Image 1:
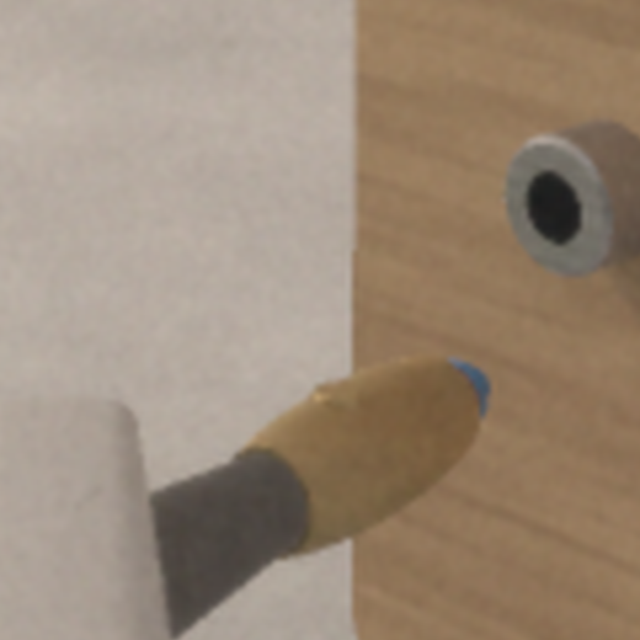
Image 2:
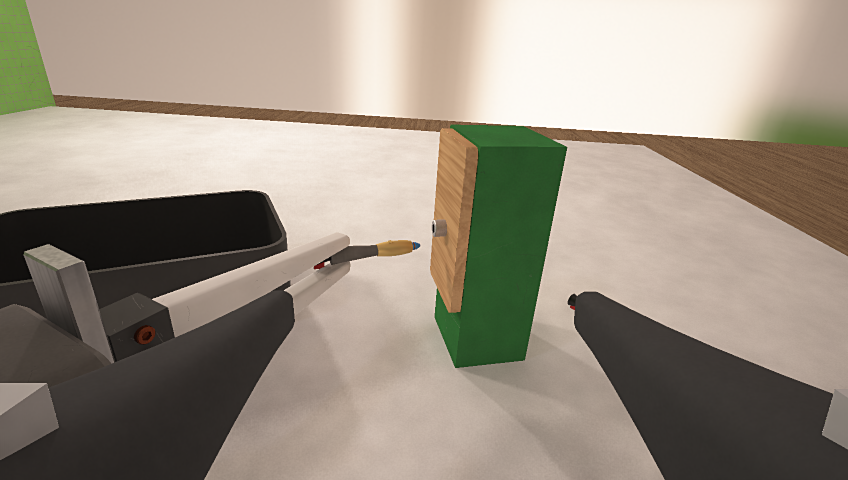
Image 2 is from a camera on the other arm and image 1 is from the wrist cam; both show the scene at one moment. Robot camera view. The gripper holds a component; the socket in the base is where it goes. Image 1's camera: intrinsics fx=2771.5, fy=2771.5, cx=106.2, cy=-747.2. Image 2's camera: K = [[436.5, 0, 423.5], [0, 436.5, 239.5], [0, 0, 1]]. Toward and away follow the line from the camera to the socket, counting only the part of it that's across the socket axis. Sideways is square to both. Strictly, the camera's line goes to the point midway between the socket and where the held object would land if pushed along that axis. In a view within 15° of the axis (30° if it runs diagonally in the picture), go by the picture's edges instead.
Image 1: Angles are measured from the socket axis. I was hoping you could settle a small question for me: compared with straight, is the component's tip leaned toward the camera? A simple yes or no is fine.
No
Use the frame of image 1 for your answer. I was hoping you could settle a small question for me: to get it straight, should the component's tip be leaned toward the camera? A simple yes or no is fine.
Yes
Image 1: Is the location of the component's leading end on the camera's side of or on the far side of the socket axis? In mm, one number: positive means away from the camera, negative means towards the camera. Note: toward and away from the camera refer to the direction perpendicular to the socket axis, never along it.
5.3
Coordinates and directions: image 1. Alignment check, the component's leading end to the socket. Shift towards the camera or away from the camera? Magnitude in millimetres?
5.3 mm towards
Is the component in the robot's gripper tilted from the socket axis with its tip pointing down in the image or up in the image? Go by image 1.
Up
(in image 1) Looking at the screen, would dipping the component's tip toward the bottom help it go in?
Yes
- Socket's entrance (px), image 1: [553, 207]
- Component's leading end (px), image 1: [477, 383]
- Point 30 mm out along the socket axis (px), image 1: [217, 320]
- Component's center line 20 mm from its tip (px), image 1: [300, 483]
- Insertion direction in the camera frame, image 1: [0.74, 0.02, 0.67]
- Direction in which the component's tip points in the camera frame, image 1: [0.61, 0.04, 0.79]
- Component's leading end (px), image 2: [419, 245]
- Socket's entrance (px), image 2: [433, 228]
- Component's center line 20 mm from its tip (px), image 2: [383, 249]
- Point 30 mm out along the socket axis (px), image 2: [375, 230]
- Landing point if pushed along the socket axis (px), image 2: [431, 244]
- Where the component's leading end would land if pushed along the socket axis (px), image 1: [544, 357]
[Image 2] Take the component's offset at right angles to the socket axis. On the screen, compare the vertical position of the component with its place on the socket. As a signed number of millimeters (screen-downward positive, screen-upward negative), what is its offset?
+8.4 mm
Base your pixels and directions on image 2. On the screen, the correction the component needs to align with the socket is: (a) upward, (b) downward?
(a) upward
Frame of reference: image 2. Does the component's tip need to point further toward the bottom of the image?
Yes
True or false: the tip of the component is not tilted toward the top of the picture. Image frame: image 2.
False
